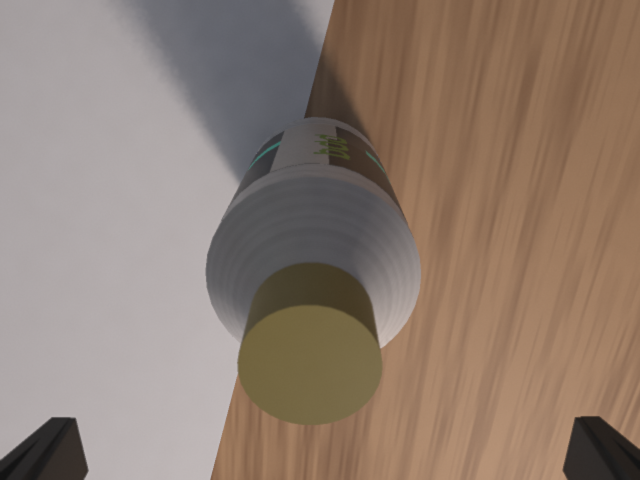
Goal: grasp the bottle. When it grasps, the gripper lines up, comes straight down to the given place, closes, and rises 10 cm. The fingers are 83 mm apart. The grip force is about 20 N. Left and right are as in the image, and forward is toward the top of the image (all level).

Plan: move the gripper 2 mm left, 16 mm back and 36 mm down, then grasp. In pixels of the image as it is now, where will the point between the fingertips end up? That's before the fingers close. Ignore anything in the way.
(315, 384)

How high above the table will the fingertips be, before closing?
101 mm

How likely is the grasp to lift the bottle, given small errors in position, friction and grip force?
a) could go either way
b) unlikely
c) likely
b

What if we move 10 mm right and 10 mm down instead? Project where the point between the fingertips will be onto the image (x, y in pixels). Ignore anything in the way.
(375, 406)
